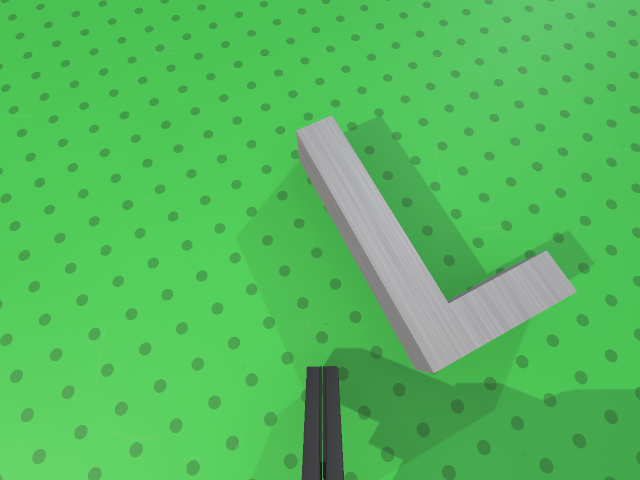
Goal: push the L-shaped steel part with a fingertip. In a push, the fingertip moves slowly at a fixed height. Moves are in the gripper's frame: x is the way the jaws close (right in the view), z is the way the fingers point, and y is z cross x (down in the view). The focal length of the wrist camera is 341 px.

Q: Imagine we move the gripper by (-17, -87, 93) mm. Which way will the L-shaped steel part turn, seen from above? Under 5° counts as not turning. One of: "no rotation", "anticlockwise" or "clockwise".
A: no rotation
